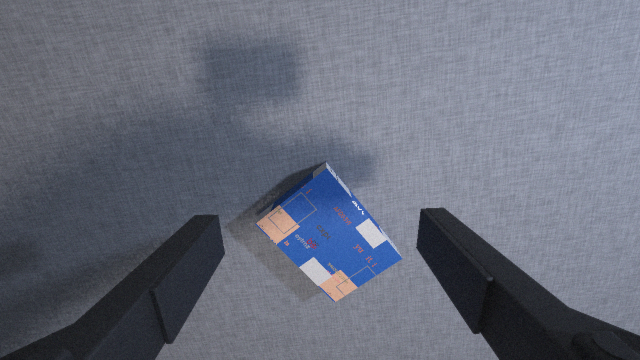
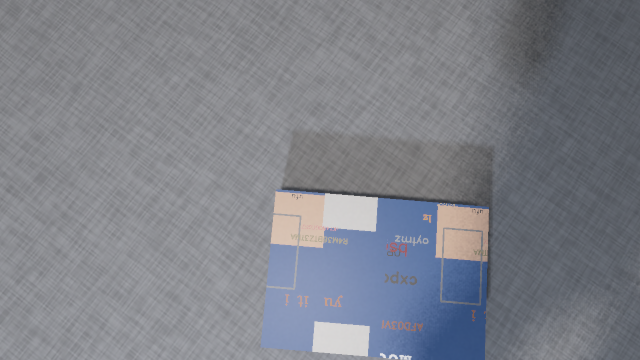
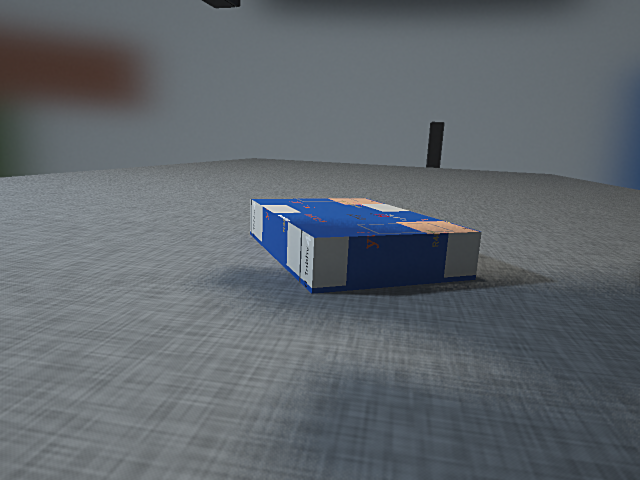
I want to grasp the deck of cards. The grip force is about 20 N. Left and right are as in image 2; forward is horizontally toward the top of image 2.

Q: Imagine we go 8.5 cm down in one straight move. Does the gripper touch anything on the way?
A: No.
